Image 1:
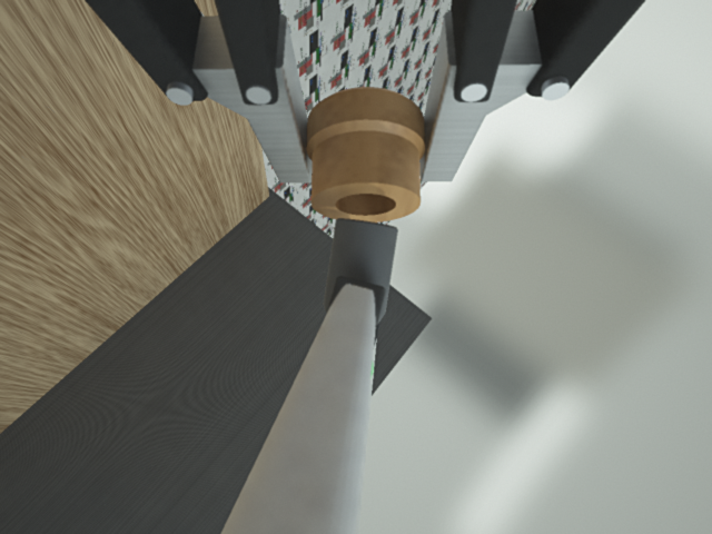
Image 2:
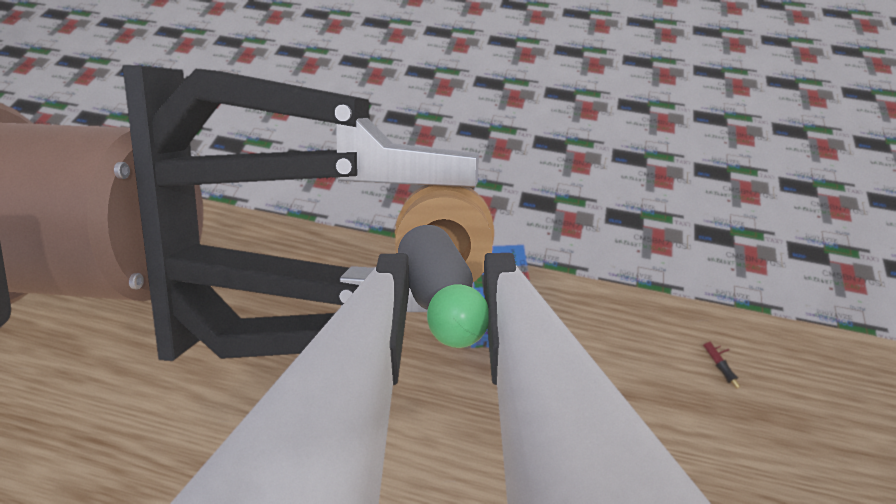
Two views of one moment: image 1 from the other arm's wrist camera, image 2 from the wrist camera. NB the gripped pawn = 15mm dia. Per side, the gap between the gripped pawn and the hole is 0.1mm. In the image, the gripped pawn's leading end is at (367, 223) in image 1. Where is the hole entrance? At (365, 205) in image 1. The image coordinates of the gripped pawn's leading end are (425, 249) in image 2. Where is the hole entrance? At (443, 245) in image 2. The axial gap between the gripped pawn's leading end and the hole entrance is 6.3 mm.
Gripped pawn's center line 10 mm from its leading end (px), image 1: (360, 264)
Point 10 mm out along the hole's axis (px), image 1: (365, 243)
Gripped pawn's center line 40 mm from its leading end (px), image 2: (464, 328)
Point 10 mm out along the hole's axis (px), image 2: (443, 255)
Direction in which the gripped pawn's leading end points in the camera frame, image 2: [-0.24, -0.41, 0.88]
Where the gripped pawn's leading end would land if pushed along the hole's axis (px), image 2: (426, 244)
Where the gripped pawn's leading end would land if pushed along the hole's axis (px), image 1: (367, 197)
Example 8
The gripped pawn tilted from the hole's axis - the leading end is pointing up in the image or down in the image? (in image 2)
Up
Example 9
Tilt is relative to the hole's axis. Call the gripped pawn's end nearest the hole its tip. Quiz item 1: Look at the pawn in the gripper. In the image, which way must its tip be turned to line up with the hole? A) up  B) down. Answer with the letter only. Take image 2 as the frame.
B
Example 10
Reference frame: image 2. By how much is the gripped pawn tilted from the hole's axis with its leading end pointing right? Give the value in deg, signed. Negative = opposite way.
-15
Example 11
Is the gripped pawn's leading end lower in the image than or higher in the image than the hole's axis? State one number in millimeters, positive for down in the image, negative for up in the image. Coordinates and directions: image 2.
-0.5
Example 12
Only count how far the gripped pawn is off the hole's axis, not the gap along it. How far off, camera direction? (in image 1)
5.0 mm too close to the camera.
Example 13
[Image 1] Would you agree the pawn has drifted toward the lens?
Yes
